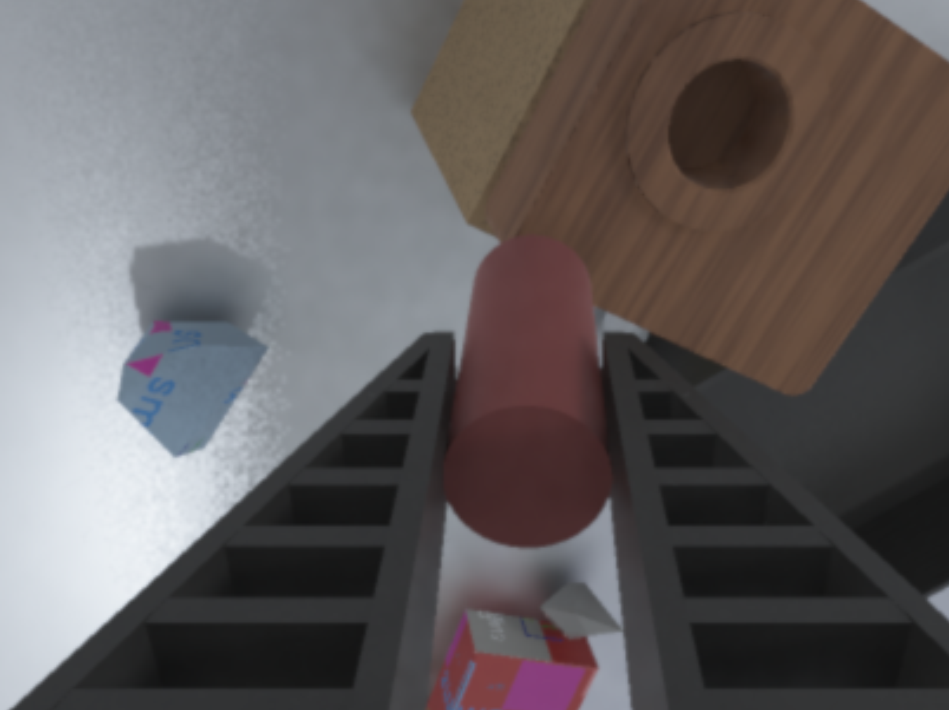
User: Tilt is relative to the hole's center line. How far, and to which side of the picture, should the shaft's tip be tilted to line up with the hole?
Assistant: 13° to the left

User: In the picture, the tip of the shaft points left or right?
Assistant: right

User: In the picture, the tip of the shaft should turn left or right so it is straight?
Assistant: left

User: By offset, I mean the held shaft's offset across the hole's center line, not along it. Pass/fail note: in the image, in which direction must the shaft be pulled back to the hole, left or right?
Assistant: Right

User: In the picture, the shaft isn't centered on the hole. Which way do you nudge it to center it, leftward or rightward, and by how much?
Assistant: Rightward, 32.0 mm

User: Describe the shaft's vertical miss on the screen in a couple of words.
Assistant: Too far down

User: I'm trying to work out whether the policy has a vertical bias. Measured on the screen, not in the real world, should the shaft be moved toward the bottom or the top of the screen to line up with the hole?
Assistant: Top
